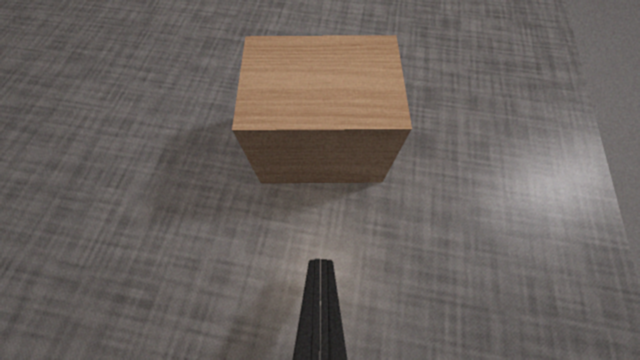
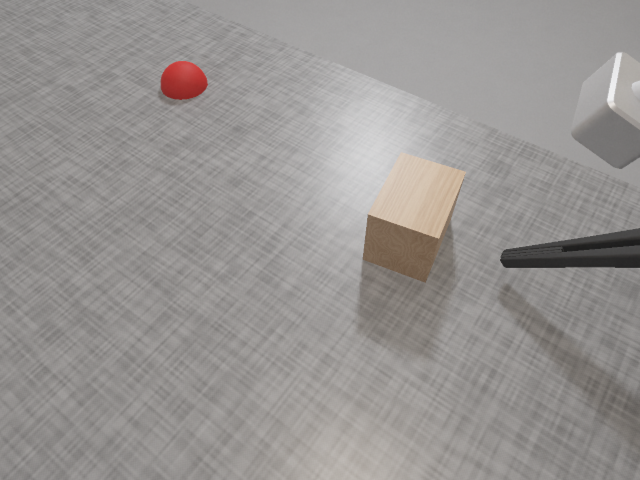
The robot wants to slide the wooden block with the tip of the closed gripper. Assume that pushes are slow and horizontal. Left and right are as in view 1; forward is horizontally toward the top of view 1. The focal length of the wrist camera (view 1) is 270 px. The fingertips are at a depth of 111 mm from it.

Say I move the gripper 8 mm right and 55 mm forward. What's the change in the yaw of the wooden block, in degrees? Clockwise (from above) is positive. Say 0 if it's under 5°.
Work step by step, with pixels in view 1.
The push goes from (320, 265) to (337, 148).
In view 1, it goes mostly up.
The center of mass is at (321, 117). Projected to the push's height, it's at (321, 129).
The push's line passes right of the center of mass.
Pushing up, right of the center of mass, turns it counterclockwise.
Answer: -10
